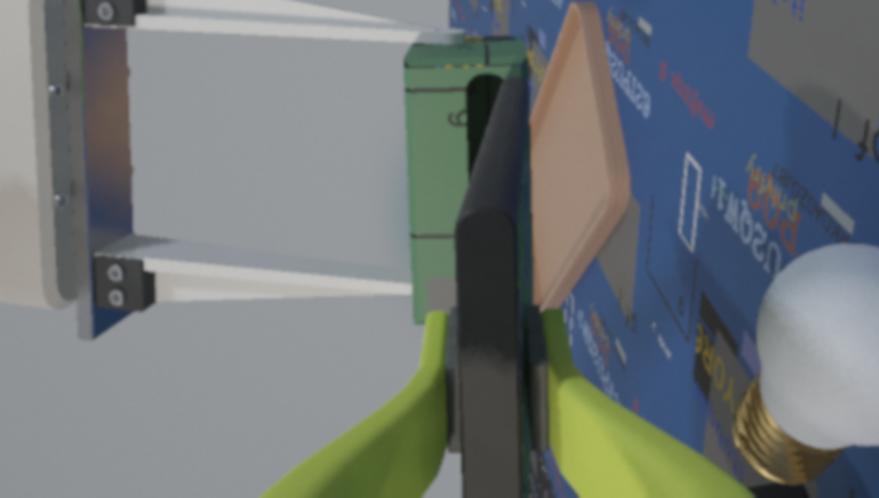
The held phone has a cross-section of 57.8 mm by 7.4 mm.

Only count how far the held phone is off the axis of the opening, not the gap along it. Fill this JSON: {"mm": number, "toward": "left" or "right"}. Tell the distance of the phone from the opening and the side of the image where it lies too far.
{"mm": 7.3, "toward": "right"}
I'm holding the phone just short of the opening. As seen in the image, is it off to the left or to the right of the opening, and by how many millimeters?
To the right, 7.3 mm
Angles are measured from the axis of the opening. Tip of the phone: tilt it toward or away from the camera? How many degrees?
Toward, 3°
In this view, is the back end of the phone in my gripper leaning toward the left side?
Yes
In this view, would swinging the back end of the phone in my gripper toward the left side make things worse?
Yes
